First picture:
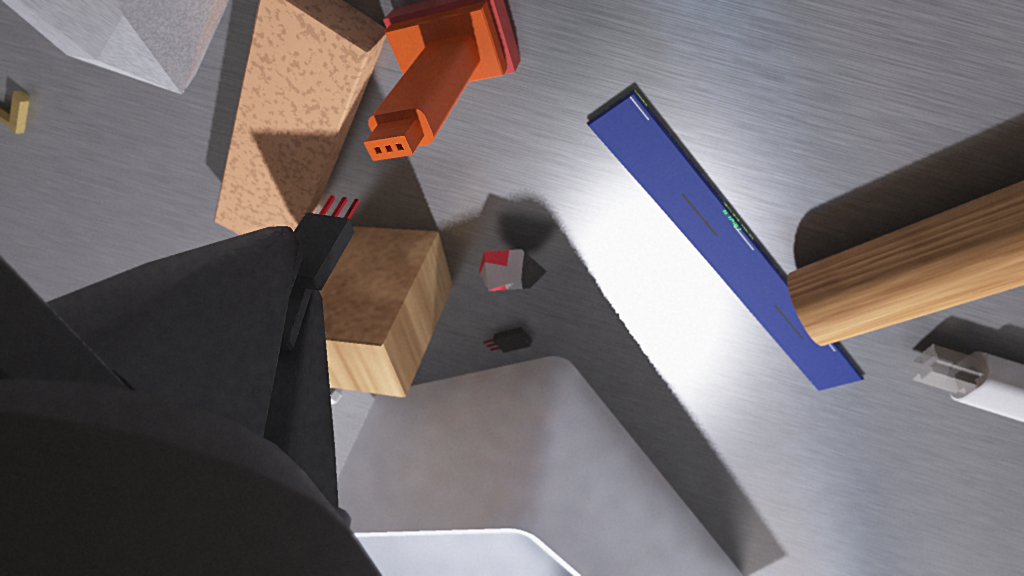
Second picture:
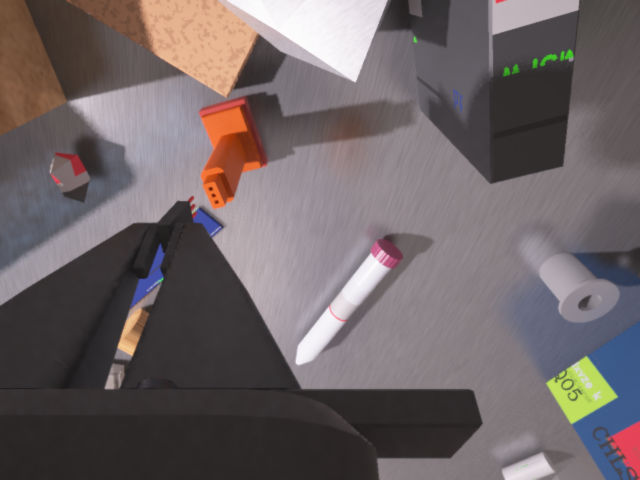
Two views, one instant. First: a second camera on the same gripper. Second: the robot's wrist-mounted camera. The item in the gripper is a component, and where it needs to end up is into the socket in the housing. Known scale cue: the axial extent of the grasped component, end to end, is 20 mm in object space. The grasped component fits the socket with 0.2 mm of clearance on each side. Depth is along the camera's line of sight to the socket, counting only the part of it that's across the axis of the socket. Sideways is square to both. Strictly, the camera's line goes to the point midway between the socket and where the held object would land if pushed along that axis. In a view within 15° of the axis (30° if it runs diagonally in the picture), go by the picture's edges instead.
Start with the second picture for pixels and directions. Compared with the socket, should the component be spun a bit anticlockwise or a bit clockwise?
anticlockwise
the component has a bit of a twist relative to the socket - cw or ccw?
cw
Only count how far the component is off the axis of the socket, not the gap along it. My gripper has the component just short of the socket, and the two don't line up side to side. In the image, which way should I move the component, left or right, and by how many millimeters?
Right, 4 mm
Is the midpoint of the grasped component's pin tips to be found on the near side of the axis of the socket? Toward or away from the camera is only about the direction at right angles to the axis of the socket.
yes
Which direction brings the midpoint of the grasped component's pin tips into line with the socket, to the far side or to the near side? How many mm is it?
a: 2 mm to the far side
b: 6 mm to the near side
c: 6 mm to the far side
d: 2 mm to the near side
a
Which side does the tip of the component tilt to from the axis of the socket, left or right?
right
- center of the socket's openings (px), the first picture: [388, 148]
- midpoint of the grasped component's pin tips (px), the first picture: [345, 198]
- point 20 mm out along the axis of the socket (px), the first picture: [346, 209]
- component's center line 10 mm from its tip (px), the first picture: [321, 237]
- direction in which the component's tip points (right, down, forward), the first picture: [0.26, -0.78, 0.57]
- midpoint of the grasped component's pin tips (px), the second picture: [194, 205]
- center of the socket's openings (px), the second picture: [213, 195]
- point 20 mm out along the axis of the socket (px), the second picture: [201, 226]
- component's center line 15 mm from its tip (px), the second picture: [174, 229]
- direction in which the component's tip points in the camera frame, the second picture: [0.10, -0.52, 0.85]
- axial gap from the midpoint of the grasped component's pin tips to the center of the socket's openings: 14 mm
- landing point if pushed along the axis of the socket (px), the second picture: [203, 185]
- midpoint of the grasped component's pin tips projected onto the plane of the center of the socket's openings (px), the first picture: [373, 158]
